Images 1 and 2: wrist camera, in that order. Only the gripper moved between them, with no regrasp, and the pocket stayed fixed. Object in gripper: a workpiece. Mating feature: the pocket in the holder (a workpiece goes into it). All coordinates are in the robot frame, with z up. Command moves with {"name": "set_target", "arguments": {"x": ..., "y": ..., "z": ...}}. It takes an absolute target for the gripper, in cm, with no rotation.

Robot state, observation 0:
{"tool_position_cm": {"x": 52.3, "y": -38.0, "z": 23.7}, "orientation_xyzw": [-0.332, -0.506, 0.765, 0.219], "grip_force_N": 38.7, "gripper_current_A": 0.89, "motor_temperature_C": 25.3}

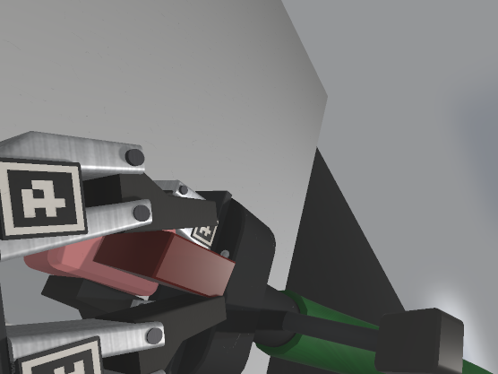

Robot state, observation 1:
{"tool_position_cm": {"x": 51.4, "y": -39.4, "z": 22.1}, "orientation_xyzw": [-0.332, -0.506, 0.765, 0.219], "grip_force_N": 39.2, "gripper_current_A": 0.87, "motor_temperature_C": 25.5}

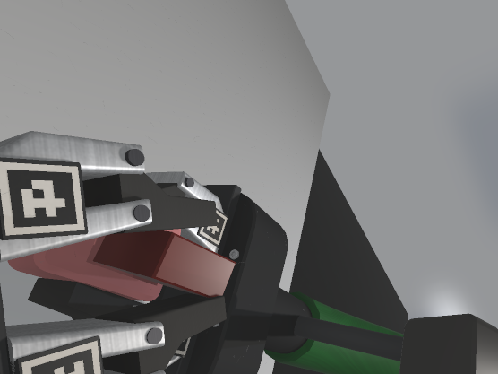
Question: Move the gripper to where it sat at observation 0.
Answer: {"name": "set_target", "arguments": {"x": 52.3, "y": -38.0, "z": 23.7}}
